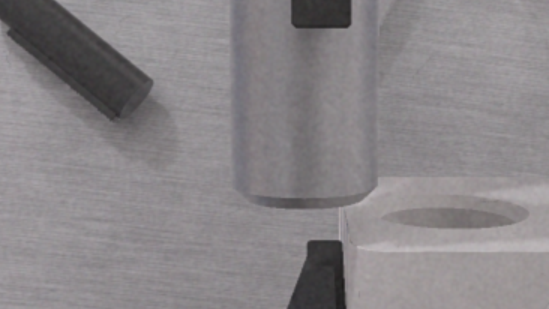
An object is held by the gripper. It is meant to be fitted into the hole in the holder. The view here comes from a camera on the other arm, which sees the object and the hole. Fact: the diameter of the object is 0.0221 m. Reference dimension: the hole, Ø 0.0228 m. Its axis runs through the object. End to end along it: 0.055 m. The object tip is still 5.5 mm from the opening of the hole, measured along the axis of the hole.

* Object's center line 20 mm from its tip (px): x=304, y=63

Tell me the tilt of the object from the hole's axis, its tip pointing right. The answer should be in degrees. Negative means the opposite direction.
0
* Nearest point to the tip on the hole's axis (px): x=448, y=177
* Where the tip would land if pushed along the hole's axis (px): x=304, y=232
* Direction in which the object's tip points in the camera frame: [0.00, 1.00, 0.09]
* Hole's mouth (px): x=447, y=210
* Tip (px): x=304, y=196

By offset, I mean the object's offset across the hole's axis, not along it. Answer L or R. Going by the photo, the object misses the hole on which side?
L

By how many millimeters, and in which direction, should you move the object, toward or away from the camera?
17.7 mm away from the camera

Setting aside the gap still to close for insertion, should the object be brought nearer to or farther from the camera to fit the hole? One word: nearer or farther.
farther
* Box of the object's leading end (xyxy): [244, 185, 364, 209]
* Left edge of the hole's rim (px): x=379, y=209
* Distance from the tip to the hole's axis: 28.7 mm
